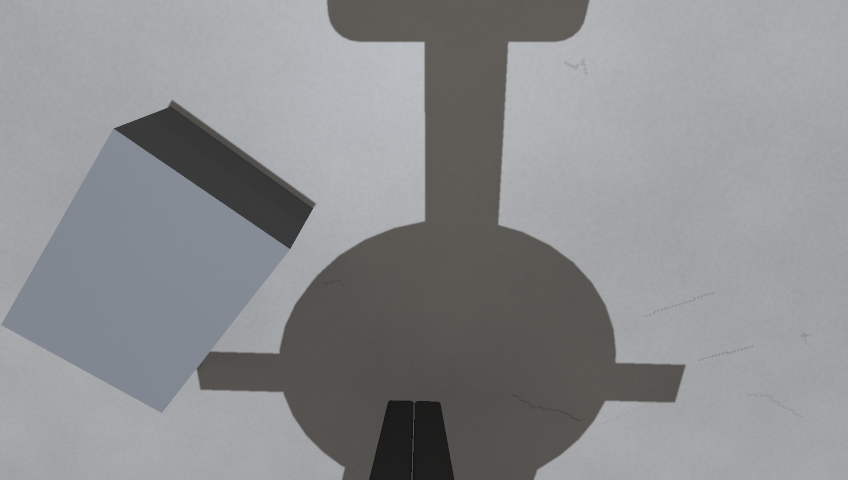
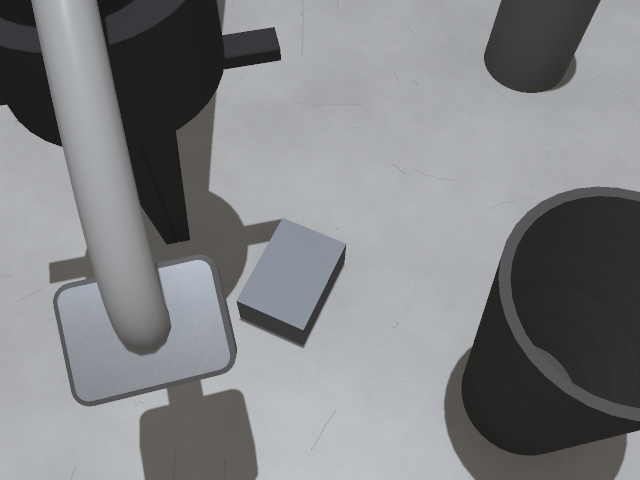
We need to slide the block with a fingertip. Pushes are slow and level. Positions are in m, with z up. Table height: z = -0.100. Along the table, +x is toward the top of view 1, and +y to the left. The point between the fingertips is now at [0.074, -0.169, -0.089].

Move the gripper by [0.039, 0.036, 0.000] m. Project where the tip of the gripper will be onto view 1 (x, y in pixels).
[221, 263]

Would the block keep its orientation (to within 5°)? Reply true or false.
false

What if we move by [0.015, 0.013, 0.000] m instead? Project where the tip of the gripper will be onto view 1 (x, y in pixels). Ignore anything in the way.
[348, 367]

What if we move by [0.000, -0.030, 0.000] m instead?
[549, 423]

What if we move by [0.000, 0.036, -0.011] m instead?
[262, 390]
